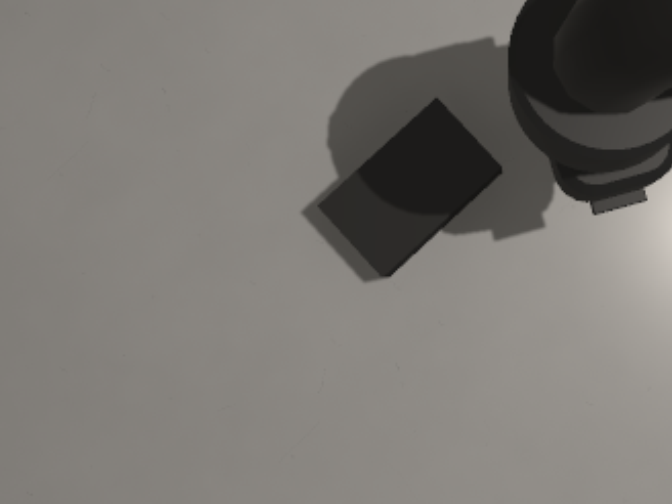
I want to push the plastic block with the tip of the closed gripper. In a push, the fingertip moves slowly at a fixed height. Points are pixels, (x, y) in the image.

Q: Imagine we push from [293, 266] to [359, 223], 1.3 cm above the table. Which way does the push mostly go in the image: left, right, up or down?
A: right

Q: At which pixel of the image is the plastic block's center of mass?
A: [412, 188]

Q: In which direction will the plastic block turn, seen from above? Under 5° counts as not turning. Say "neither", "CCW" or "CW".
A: neither
